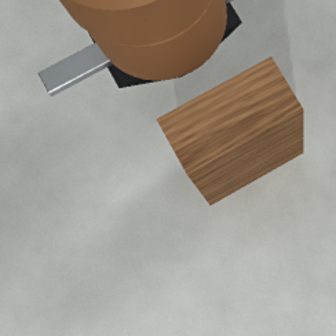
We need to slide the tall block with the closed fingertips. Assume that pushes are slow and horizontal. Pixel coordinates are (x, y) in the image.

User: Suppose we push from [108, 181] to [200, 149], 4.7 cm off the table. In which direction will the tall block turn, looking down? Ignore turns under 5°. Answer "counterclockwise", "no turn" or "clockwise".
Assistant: no turn
